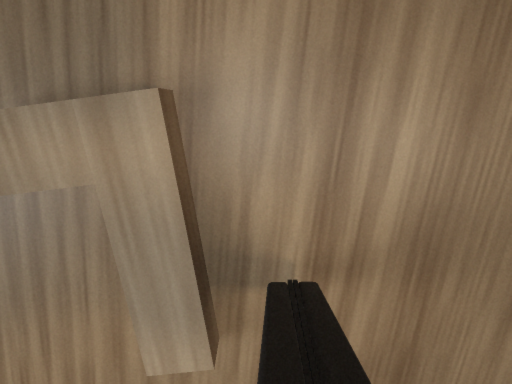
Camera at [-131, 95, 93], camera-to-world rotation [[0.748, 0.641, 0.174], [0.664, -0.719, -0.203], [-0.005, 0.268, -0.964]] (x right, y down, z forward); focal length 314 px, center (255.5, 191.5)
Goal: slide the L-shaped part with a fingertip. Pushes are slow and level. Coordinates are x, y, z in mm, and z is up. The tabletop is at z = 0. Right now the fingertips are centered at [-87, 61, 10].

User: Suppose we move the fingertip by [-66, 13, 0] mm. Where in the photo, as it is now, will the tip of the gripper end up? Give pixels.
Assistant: [139, 109]

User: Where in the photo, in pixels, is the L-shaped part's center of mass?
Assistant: [135, 219]

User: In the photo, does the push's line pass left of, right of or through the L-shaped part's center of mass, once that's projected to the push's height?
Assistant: Right of it

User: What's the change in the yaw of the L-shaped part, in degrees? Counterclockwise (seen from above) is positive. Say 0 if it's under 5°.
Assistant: 14
